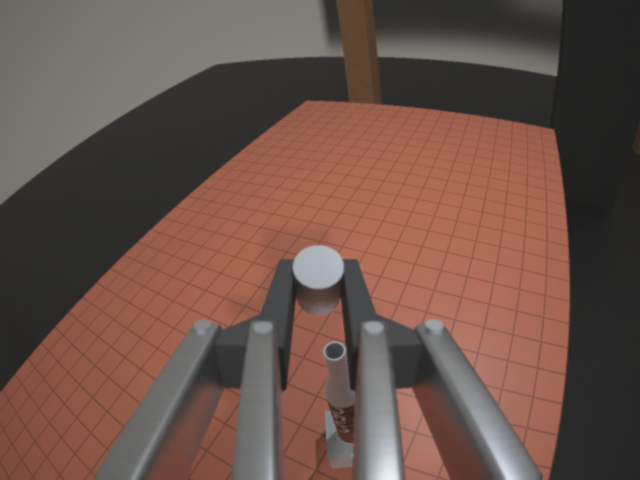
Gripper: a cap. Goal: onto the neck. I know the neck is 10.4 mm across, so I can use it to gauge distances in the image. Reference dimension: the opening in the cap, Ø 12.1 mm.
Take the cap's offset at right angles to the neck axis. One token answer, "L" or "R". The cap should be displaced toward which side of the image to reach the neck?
R
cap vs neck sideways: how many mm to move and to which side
2 mm, right
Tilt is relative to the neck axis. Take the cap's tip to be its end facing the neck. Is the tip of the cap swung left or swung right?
It's swung left.
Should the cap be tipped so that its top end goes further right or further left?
left
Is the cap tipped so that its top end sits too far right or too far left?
right
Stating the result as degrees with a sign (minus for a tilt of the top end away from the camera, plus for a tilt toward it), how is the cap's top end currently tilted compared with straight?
+14.6°
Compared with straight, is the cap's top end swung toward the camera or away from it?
The top end is swung toward the camera.
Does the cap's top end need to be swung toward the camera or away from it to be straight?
The top end needs to be swung away from the camera.
